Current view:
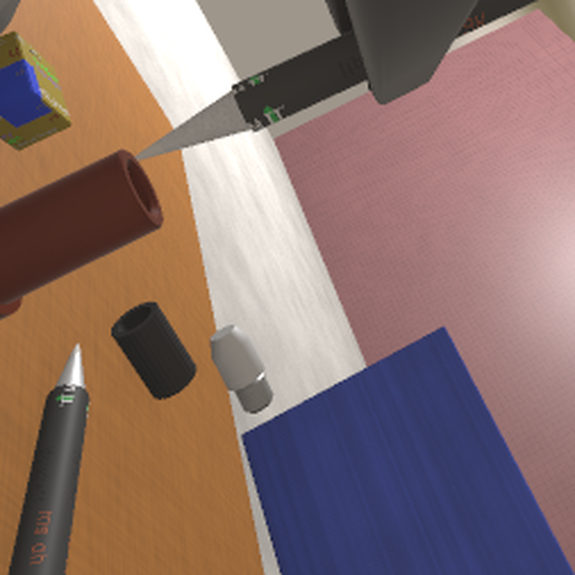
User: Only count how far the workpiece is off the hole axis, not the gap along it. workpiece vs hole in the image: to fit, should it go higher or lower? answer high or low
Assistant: low
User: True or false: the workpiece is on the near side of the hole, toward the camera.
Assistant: True
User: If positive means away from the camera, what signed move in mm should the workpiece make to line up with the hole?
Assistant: +9.7 mm
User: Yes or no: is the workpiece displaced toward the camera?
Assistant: Yes
